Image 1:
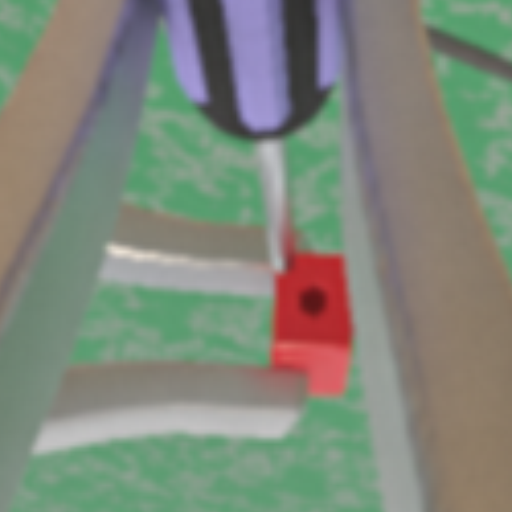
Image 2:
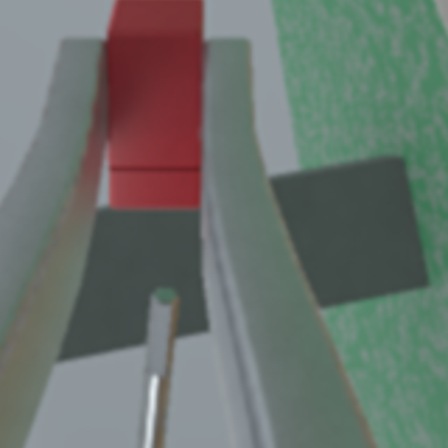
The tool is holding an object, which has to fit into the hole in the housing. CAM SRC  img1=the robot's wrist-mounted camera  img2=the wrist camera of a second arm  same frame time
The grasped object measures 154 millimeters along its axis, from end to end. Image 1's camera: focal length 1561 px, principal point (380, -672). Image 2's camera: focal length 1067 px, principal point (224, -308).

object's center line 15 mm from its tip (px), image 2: (155, 402)
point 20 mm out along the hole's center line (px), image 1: (319, 251)
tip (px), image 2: (165, 295)
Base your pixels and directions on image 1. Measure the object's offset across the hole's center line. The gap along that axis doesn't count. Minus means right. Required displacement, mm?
-5 mm
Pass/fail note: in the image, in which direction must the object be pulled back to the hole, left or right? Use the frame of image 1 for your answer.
Right
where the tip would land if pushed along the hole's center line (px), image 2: (164, 204)
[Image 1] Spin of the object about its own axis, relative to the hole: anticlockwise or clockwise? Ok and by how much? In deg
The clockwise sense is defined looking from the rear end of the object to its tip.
Can't tell exactly from this view: somewhere between 10° clockwise and 28° anticlockwise. I'd look again from closer, or from another side.
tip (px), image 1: (284, 259)
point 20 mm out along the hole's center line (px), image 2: (159, 320)
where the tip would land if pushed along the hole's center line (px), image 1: (282, 289)
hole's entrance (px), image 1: (314, 298)
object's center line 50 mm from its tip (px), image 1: (273, 159)
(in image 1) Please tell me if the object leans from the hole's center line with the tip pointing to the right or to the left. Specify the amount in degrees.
right, 2°
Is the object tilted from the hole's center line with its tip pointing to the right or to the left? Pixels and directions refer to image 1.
right
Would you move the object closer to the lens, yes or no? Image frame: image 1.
Yes
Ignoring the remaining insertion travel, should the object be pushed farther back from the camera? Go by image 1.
No.
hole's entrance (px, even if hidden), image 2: (158, 183)
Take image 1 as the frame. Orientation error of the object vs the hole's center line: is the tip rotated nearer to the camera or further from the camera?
further
